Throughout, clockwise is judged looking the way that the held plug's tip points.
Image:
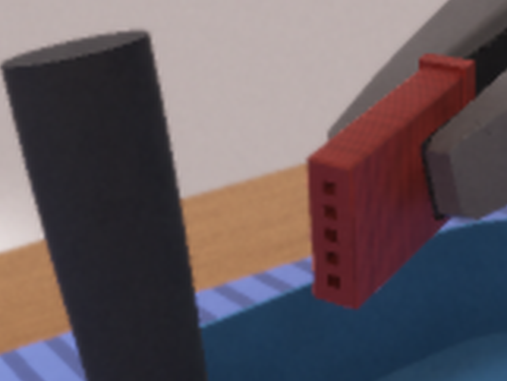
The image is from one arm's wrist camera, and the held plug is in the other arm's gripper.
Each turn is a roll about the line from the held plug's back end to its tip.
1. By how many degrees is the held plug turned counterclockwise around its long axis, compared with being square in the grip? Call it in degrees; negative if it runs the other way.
11

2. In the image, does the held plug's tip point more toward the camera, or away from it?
toward
